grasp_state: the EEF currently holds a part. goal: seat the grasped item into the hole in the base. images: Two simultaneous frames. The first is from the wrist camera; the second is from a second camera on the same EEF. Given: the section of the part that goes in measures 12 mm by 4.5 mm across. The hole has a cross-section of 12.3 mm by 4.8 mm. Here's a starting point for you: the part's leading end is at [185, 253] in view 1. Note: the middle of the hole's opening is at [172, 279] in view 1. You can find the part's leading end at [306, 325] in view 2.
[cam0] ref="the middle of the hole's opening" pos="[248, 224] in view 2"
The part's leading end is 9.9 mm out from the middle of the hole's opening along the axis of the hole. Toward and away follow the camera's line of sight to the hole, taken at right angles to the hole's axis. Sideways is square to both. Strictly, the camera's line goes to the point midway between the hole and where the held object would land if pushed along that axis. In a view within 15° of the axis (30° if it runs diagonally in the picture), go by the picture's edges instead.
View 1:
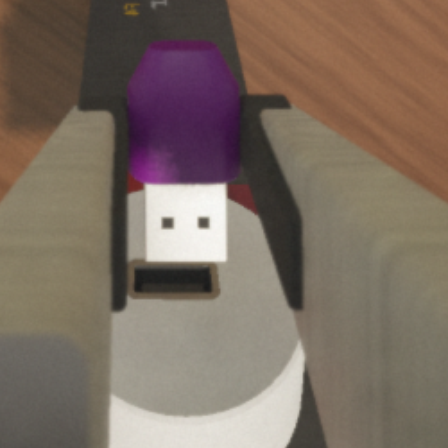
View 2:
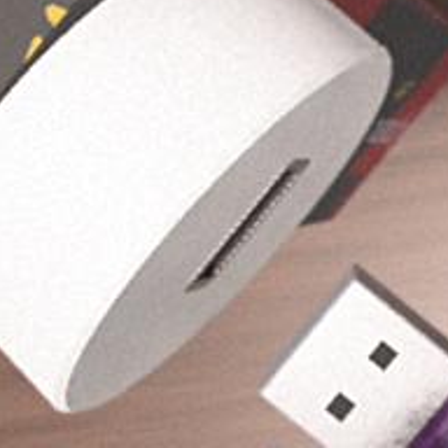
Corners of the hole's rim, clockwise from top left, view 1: [134, 265], [210, 265], [213, 293], [133, 292]
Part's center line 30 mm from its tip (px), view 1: [182, 49]
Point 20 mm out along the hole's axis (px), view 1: [173, 176]
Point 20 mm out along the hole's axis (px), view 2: [423, 392]
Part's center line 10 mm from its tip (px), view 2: [402, 403]
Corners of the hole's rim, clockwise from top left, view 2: [286, 169], [301, 168], [212, 276], [193, 282]
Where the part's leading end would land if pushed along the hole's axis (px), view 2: [220, 241]
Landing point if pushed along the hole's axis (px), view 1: [184, 303]
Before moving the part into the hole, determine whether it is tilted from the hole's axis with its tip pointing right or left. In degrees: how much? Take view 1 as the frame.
Right, 1°
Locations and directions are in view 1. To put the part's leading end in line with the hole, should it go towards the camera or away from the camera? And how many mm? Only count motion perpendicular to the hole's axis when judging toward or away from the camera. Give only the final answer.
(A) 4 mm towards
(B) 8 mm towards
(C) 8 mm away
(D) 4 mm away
D
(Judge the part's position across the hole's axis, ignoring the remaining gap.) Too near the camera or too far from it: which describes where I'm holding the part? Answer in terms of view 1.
Too near the camera.
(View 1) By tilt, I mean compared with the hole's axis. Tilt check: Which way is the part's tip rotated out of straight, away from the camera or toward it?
The tip is rotated 19° toward the camera.
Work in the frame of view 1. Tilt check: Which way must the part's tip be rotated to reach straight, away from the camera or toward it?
The tip must be rotated 19° away from the camera.
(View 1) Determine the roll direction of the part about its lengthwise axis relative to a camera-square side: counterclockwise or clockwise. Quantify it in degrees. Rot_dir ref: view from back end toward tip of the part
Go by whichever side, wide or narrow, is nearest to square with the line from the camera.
Counterclockwise, 4°
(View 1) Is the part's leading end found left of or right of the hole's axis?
Right
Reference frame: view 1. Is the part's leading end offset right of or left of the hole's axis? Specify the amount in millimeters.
Right, 2 mm
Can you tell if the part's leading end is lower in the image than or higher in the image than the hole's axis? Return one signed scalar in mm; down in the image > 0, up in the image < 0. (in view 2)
3
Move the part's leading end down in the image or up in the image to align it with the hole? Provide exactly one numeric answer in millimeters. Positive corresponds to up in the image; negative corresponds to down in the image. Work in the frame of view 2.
3
